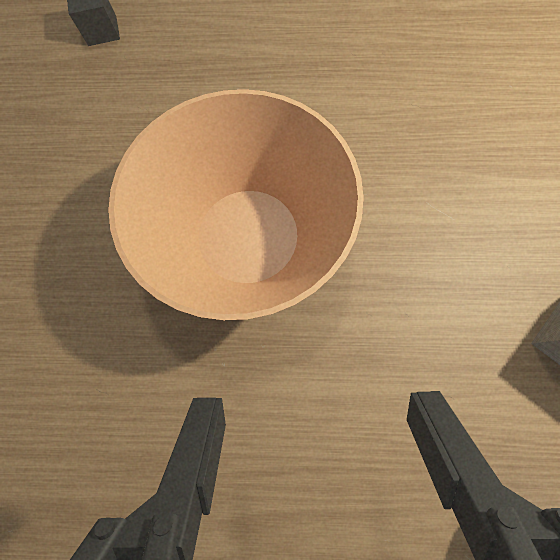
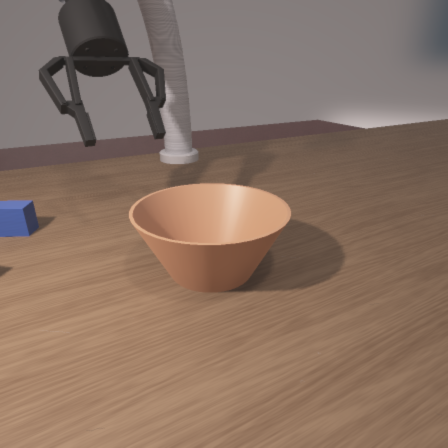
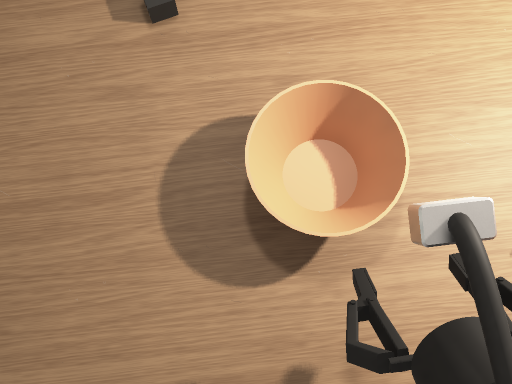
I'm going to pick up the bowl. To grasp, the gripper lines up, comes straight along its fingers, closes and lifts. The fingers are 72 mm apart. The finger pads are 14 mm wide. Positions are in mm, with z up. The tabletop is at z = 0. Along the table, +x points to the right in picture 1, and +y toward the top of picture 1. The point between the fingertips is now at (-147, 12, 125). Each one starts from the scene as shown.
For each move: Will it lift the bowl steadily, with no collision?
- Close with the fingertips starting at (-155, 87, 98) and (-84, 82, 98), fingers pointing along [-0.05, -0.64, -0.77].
No
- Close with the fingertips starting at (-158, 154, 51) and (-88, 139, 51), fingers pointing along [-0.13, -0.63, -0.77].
No
